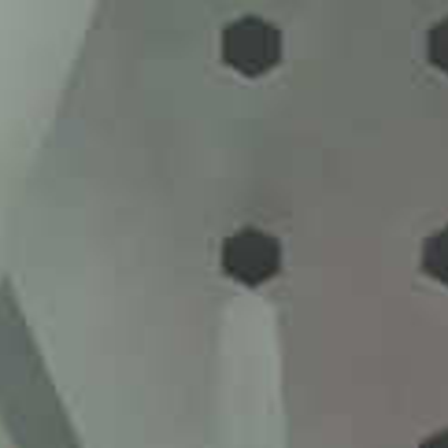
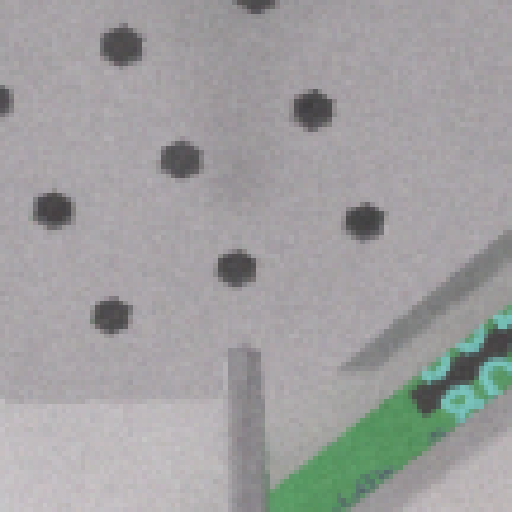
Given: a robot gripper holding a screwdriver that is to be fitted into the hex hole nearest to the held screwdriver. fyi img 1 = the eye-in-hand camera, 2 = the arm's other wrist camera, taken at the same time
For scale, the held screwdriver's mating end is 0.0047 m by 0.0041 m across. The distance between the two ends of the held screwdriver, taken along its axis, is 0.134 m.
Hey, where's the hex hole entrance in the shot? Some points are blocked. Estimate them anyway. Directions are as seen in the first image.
(251, 259)

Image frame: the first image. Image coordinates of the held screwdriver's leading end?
(249, 320)

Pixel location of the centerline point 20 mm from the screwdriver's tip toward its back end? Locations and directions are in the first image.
(249, 380)

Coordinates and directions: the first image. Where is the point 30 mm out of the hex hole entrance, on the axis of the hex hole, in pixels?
(250, 336)

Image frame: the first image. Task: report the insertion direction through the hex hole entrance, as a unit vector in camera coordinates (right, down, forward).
[0.02, -0.39, 0.92]

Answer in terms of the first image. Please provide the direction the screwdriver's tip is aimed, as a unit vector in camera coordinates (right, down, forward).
[0.01, -0.39, 0.92]

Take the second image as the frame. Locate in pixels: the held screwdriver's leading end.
(242, 358)

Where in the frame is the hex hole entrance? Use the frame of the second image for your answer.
(237, 269)

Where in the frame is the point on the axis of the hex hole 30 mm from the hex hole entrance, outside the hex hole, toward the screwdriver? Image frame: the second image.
(241, 386)

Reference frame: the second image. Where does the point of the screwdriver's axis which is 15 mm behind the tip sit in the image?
(245, 423)

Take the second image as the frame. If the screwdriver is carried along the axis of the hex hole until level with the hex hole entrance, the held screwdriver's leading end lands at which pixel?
(239, 269)

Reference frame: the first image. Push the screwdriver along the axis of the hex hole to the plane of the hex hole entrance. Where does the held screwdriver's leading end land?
(250, 261)
